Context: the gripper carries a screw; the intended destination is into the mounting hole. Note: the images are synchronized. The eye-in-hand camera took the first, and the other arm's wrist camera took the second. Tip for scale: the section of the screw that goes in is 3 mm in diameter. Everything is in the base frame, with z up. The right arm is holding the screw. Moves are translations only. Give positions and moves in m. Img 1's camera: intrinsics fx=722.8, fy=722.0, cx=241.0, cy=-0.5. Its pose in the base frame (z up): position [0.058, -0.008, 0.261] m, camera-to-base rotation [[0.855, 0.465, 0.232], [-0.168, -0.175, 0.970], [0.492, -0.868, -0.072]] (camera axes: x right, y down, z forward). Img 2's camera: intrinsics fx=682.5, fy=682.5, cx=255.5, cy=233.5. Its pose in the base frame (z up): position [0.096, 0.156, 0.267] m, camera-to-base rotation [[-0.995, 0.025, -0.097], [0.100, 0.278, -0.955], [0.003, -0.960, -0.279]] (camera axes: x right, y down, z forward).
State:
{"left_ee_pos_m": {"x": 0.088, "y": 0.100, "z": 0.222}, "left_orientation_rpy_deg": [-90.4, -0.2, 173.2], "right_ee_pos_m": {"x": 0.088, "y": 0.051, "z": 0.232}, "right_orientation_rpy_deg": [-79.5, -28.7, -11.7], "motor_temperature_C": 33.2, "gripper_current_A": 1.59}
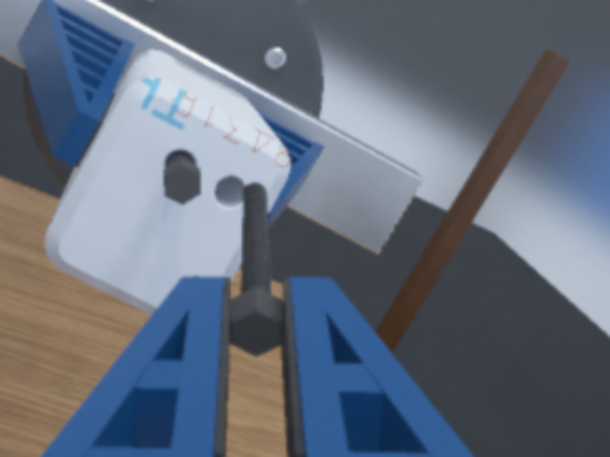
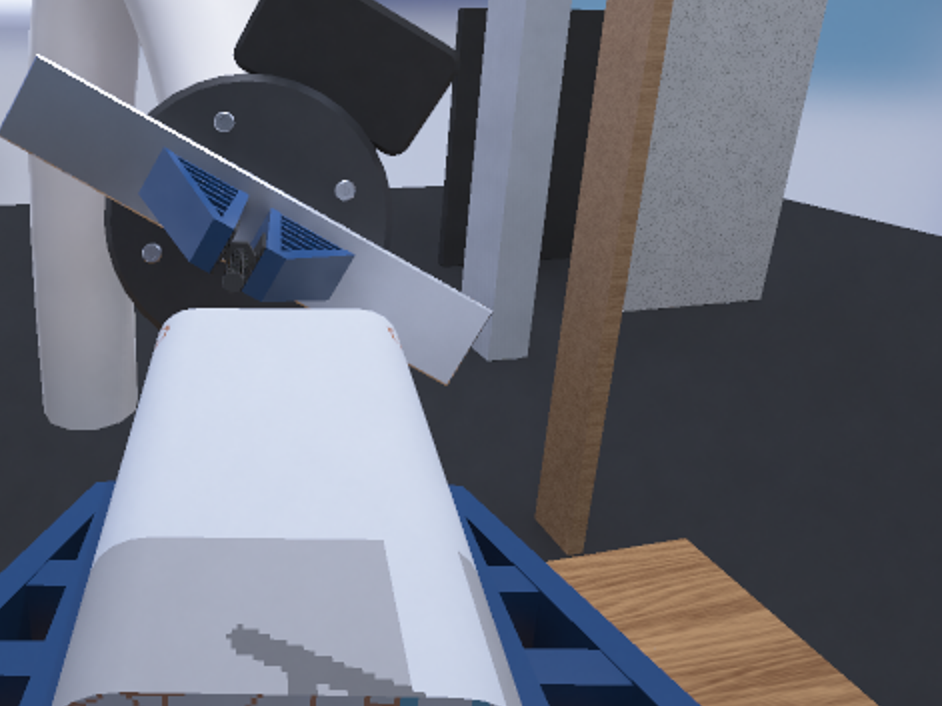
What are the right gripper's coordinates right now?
{"x": 0.088, "y": 0.051, "z": 0.232}

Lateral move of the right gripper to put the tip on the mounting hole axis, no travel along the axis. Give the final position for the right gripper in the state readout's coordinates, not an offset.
{"x": 0.089, "y": 0.050, "z": 0.228}
